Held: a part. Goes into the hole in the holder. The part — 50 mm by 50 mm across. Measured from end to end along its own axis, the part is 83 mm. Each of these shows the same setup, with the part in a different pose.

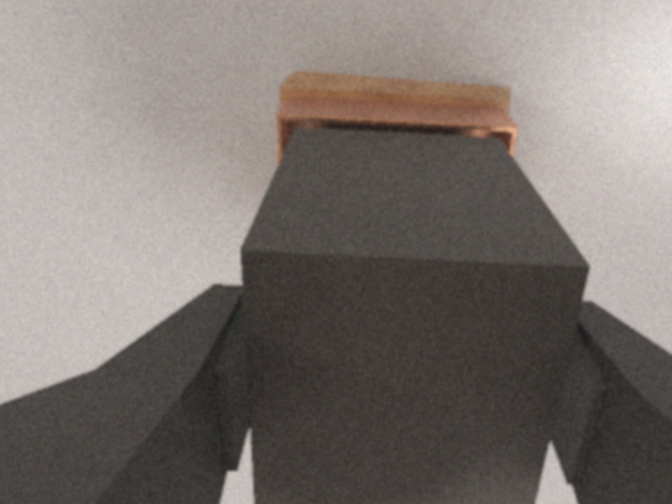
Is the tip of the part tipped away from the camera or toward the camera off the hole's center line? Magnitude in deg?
0 degrees
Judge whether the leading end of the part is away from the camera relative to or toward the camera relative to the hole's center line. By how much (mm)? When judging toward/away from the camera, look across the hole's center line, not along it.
toward, 3 mm
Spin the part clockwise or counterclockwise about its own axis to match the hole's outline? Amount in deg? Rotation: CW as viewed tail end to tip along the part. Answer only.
0 degrees
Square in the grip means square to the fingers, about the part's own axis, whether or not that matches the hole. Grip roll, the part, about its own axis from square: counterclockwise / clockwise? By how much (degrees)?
0 degrees
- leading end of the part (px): [391, 231]
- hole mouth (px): [390, 237]
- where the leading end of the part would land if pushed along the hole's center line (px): [390, 228]

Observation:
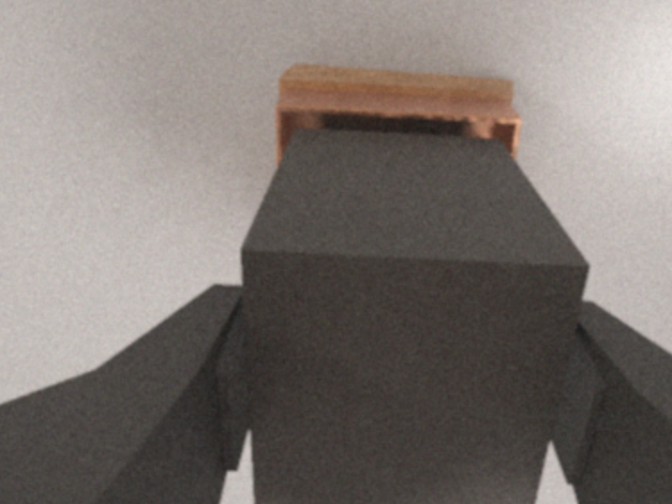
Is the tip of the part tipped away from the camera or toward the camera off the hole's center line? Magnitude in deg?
0 degrees
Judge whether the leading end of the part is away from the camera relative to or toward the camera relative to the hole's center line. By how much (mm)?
0 mm
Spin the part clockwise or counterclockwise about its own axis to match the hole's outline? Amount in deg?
0 degrees
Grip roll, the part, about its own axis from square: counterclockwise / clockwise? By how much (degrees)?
0 degrees
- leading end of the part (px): [391, 231]
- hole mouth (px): [391, 231]
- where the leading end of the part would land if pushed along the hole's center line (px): [391, 231]

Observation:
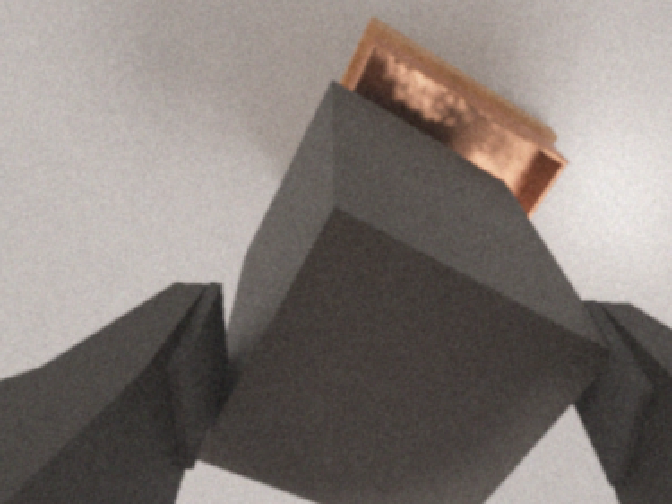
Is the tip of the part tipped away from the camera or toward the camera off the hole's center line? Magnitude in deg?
toward, 3 degrees
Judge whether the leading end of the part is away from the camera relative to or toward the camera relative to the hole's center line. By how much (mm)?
toward, 2 mm
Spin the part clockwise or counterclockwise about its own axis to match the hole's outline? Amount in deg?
counterclockwise, 1 degree
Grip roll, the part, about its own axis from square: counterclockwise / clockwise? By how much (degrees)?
clockwise, 27 degrees
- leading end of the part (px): [372, 219]
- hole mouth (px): [417, 206]
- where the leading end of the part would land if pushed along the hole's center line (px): [372, 204]

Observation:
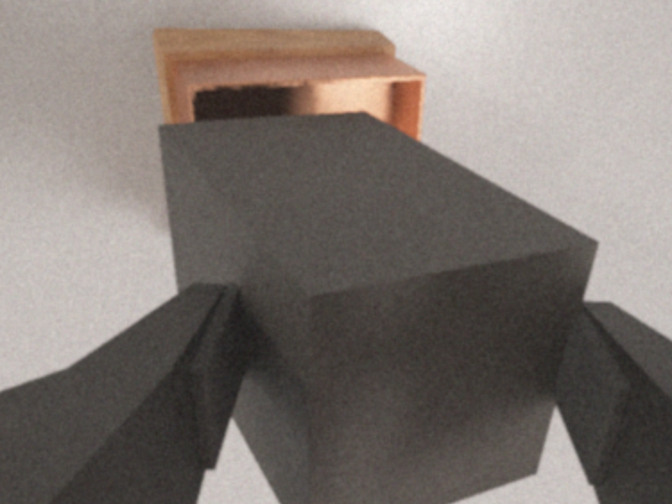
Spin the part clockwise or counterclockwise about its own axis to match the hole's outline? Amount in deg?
counterclockwise, 1 degree
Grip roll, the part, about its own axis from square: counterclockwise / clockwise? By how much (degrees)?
clockwise, 1 degree
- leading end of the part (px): [270, 220]
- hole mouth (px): [315, 199]
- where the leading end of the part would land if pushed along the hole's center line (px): [261, 206]
